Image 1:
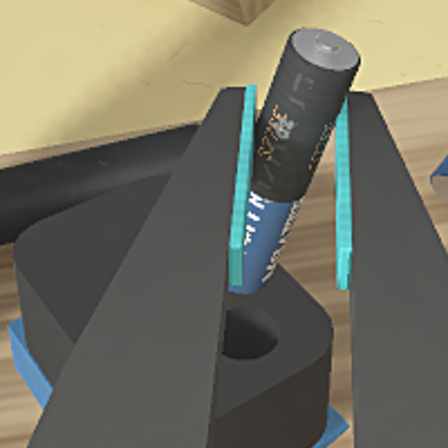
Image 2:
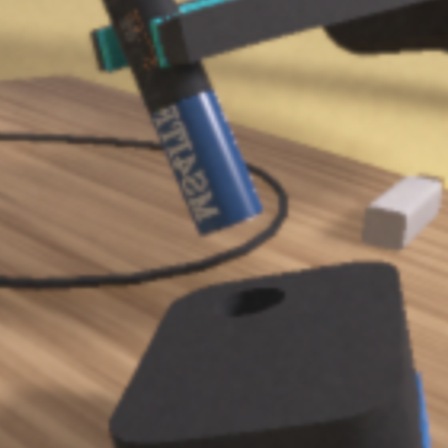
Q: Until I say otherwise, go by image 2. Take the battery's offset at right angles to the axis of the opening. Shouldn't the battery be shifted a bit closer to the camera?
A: No
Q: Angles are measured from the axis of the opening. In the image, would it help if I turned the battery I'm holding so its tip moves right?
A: No
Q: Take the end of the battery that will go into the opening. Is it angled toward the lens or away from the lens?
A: Toward the lens
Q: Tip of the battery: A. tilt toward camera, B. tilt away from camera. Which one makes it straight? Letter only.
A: B
